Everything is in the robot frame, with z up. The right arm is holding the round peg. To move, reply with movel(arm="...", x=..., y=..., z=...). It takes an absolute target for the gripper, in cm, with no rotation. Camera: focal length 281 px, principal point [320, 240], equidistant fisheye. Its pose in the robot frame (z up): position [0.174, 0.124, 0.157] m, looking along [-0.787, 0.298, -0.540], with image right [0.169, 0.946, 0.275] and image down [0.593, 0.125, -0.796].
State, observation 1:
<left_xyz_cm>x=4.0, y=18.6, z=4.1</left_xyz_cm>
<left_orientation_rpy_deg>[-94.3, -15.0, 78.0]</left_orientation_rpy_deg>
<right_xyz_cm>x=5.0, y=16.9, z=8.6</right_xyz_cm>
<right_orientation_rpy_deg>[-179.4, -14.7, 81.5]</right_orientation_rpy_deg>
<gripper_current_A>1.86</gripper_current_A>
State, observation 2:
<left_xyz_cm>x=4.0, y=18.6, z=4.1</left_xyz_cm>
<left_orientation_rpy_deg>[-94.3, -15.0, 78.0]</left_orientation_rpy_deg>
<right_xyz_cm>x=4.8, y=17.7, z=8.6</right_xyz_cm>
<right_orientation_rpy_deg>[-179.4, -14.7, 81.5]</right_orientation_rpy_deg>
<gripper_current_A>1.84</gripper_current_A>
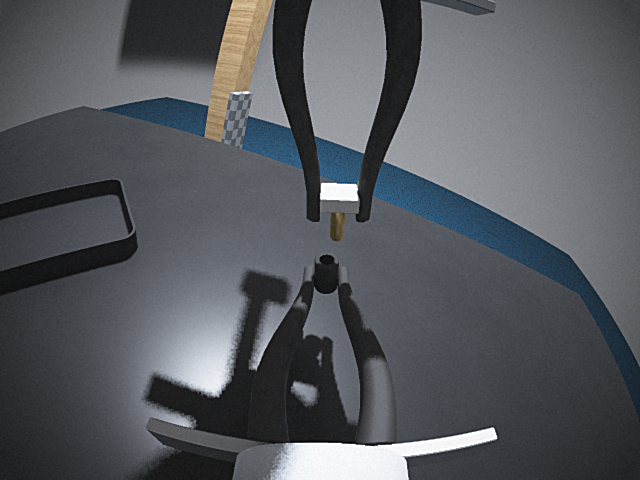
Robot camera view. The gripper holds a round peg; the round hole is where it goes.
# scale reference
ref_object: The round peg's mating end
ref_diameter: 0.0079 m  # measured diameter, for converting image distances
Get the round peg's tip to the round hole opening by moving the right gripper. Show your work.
Now at x=4.8, y=17.7, z=8.6
Move by x=0.0, y=-0.1, z=-1.5
x: 4.8 + 0.0 = 4.8
y: 17.7 - 0.1 = 17.6
z: 8.6 - 1.5 = 7.1
=> movel(arm="right", x=4.8, y=17.6, z=7.1)
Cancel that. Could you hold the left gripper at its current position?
movel(arm="left", x=4.0, y=18.6, z=4.1)
